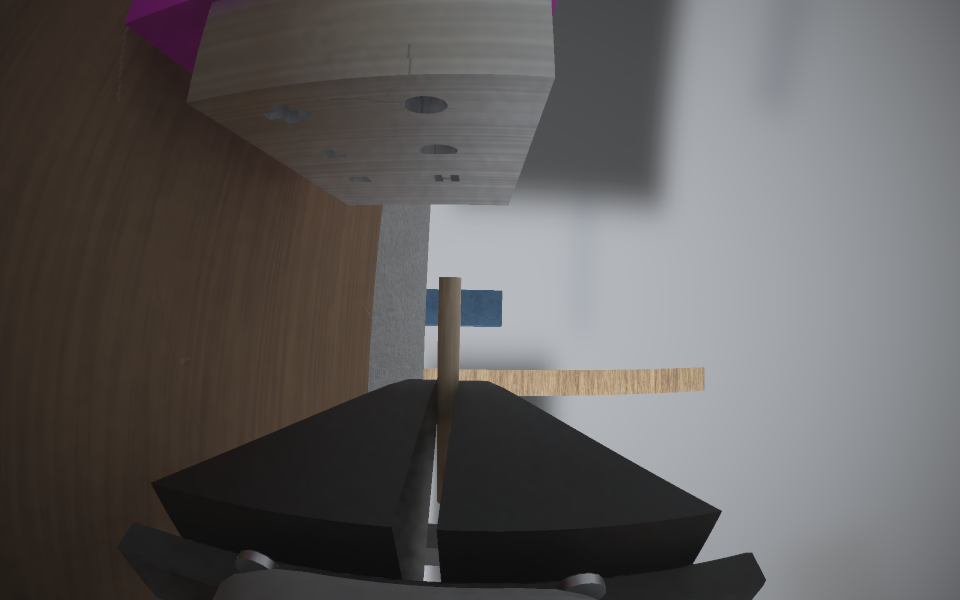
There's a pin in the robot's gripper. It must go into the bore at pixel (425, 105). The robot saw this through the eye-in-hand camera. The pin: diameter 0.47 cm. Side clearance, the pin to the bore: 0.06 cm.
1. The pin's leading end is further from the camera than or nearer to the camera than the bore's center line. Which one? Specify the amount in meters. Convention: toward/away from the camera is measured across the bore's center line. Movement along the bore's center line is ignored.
Further, 0.0361 m

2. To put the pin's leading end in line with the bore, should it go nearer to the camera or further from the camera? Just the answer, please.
Nearer

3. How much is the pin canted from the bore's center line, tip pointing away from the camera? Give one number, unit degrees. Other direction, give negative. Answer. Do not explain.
-1

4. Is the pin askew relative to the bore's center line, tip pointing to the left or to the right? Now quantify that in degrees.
0°

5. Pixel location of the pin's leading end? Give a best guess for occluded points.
x=450, y=277

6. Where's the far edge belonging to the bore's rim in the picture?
x=425, y=113

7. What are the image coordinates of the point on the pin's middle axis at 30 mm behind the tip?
x=447, y=416

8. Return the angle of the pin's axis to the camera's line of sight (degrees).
90°

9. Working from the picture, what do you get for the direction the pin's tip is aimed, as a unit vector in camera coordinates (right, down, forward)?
[0.03, -1.00, -0.04]

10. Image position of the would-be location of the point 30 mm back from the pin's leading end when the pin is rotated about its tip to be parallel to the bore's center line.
x=448, y=417

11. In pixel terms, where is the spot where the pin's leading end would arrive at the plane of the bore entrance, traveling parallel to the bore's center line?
x=452, y=174
